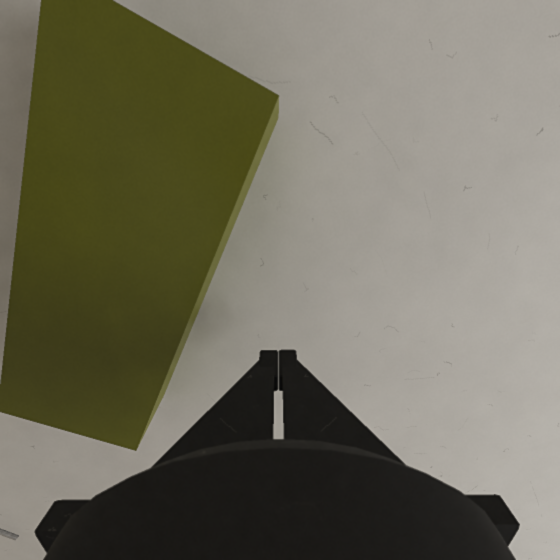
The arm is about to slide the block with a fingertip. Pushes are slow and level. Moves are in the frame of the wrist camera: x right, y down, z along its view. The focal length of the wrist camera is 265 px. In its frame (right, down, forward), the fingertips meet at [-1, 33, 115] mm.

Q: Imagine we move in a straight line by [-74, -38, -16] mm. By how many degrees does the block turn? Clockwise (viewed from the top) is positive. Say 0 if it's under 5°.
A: 0
